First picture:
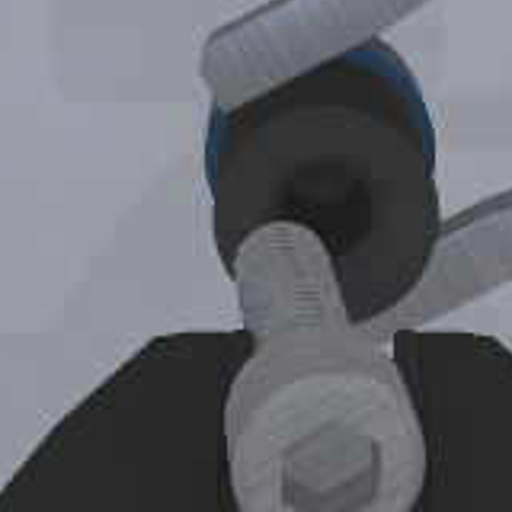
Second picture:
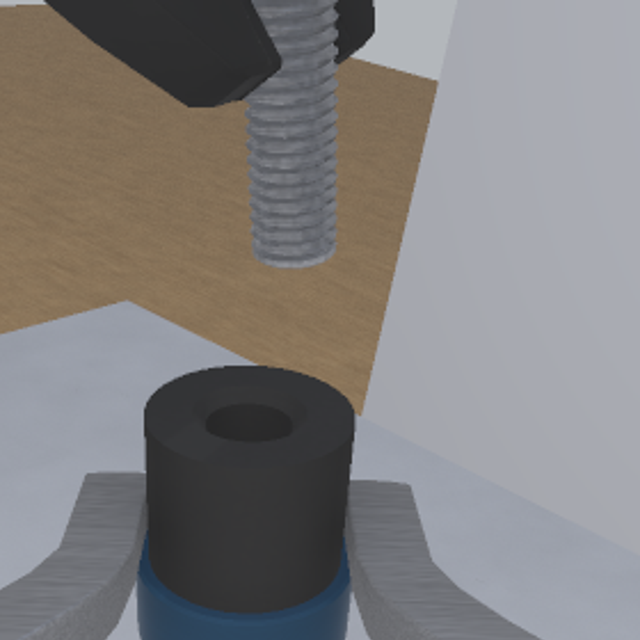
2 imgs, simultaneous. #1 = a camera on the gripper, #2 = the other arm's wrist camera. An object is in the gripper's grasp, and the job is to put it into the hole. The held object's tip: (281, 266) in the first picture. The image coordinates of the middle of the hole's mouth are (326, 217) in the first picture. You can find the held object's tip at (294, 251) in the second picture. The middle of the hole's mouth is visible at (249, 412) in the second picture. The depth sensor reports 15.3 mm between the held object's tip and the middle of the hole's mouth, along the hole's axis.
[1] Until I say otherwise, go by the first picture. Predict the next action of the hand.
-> Swing the object's rear end 5° left and 2° to the near side, pivoting on its tip. Shift the object 4.2 mm right and 1.9 mm to the far side. Then push it straight in.
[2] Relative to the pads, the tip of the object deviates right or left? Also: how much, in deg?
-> left, 8°
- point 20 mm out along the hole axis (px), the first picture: (335, 309)
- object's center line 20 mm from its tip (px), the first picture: (311, 390)
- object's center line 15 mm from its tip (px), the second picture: (290, 79)
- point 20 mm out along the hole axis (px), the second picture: (257, 209)
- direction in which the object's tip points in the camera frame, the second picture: [0.07, 0.76, 0.64]
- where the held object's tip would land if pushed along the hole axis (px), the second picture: (285, 399)
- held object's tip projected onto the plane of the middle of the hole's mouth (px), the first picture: (280, 199)
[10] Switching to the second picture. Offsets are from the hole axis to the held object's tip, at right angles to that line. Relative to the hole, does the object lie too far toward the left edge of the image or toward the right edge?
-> It lies too far toward the right edge.
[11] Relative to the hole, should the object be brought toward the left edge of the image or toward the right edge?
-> It should be brought toward the left edge.
